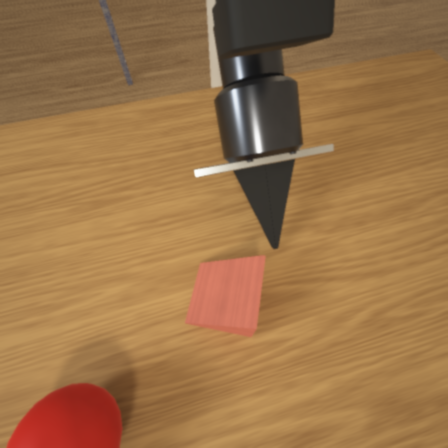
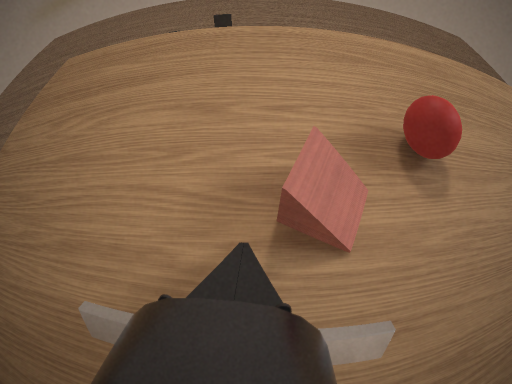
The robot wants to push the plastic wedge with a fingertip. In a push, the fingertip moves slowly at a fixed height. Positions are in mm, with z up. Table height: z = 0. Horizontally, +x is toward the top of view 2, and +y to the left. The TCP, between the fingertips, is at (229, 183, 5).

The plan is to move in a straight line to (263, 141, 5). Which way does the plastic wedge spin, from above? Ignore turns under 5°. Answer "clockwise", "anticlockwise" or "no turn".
clockwise

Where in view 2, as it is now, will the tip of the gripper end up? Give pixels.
(304, 197)

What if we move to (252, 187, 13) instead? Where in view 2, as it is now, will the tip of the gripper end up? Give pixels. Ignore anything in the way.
(237, 206)

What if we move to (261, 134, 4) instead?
(315, 200)
